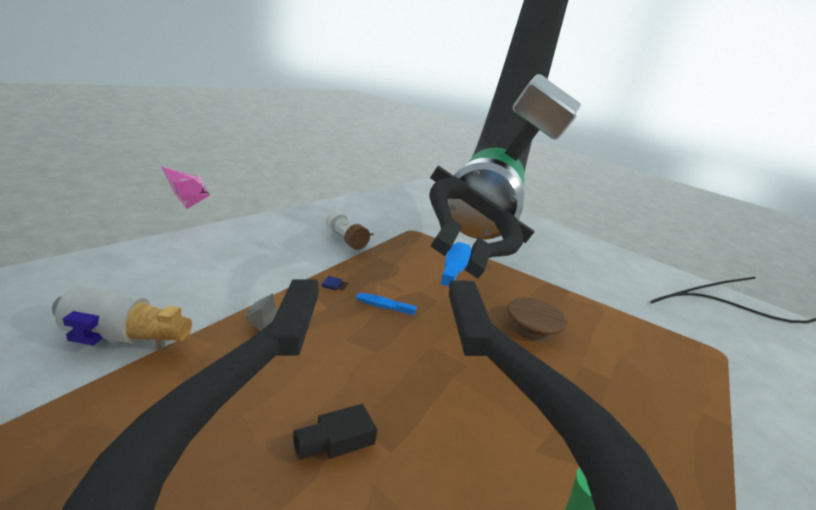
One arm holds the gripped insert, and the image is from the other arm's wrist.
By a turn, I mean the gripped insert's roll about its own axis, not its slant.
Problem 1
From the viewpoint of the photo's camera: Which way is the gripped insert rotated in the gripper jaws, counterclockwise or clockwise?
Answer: counterclockwise
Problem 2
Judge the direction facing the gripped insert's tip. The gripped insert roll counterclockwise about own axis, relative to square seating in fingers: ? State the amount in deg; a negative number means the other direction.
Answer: 22
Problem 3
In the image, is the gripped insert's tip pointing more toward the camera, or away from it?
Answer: toward
